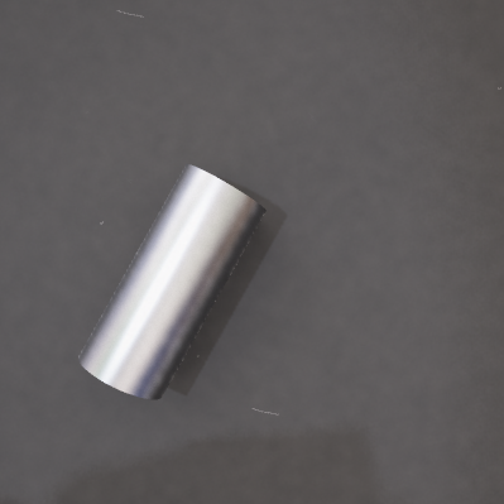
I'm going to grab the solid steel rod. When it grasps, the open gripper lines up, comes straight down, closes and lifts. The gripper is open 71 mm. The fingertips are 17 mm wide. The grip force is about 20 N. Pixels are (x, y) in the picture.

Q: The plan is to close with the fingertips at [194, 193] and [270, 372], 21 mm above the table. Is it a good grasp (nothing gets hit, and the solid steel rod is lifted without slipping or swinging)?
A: No
